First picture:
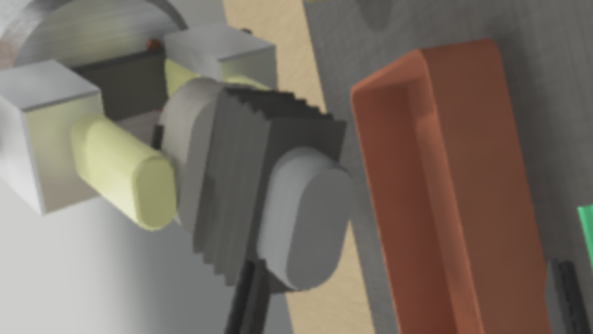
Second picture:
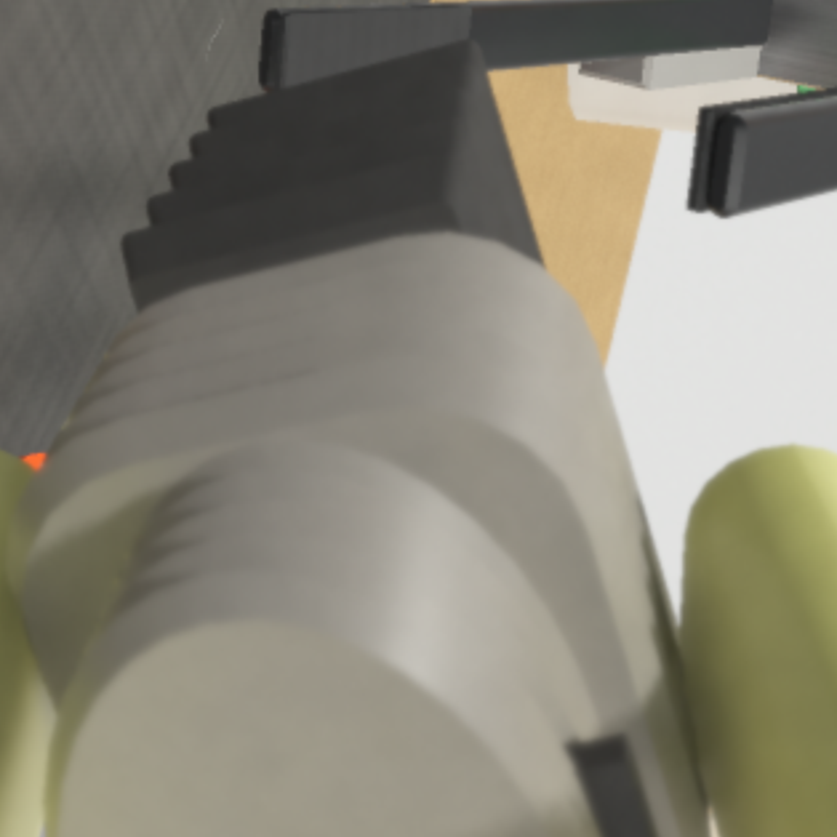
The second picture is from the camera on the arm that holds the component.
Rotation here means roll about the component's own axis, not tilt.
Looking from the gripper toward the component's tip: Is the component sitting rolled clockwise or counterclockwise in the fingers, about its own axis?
Counterclockwise

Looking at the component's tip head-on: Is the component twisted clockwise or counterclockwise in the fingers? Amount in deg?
Clockwise, 17.0 deg

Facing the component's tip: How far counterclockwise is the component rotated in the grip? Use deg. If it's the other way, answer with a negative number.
-17.0

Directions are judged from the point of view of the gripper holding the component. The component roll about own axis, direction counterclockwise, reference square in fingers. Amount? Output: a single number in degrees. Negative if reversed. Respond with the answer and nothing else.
+17.0
